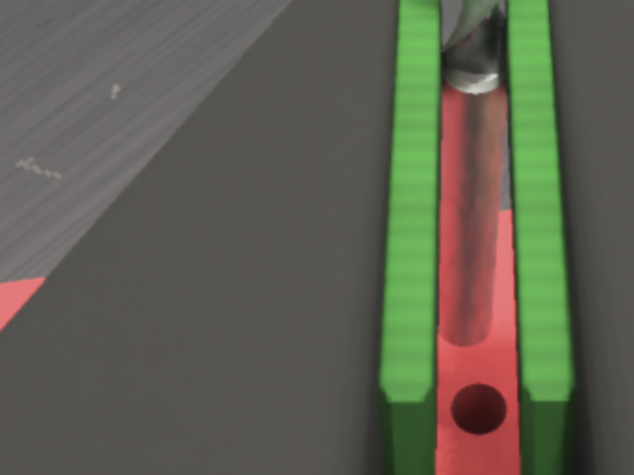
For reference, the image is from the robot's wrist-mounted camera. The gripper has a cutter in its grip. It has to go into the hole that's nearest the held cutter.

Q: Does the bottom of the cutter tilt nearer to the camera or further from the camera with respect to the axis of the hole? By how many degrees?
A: nearer, 1 degree

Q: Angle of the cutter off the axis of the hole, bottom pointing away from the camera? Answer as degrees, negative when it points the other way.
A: -1

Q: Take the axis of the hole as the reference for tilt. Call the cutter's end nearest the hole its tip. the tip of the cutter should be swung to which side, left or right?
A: right
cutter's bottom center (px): [463, 324]
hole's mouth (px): [478, 408]
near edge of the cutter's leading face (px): [464, 350]
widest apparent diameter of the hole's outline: 56 px
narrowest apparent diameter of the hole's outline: 51 px
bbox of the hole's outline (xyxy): [450, 383, 507, 434]
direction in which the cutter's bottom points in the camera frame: [-0.01, 0.67, 0.74]
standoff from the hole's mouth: 11.1 mm
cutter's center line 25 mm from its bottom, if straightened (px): [458, 81]
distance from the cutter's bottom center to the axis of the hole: 0.9 mm
